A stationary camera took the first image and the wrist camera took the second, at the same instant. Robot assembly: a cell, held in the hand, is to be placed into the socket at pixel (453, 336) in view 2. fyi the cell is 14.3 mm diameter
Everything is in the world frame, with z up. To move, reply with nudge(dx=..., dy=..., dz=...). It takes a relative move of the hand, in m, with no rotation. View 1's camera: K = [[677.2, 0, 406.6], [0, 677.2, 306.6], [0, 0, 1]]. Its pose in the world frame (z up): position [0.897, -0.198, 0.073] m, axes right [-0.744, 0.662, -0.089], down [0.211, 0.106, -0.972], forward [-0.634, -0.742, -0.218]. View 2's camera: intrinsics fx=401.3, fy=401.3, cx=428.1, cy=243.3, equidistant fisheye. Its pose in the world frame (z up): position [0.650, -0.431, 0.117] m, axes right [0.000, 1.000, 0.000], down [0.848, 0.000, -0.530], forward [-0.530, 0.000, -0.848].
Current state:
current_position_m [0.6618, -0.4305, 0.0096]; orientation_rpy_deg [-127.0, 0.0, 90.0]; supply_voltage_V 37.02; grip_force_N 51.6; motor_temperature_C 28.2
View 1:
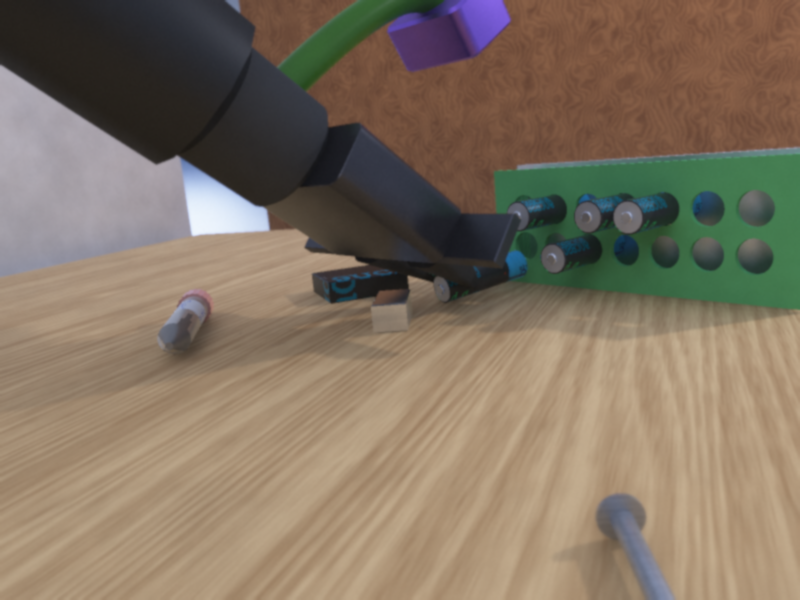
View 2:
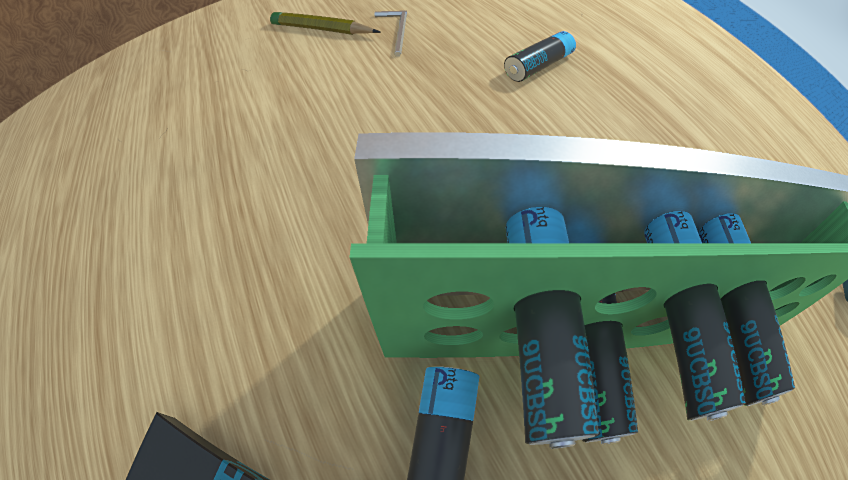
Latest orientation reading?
[-127.0, 0.0, 90.0]
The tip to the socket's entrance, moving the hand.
nudge(dx=-0.0072, dy=-0.0001, dz=0.0083)
